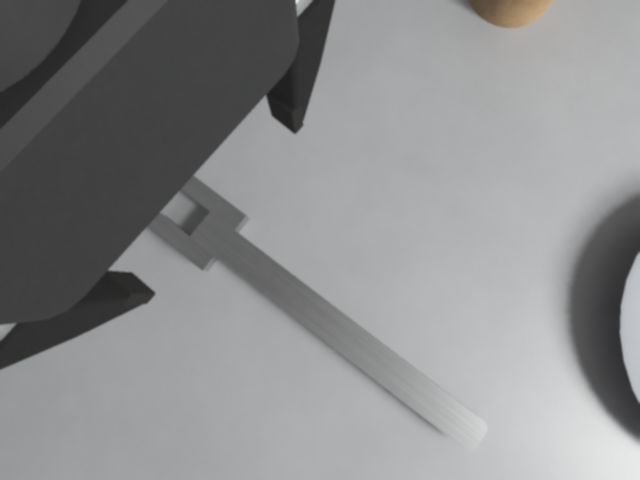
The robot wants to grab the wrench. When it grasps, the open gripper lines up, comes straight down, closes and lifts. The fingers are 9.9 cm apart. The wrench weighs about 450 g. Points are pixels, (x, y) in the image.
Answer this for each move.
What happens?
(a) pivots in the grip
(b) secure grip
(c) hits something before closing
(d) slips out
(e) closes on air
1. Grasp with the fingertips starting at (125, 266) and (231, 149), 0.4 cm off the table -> a
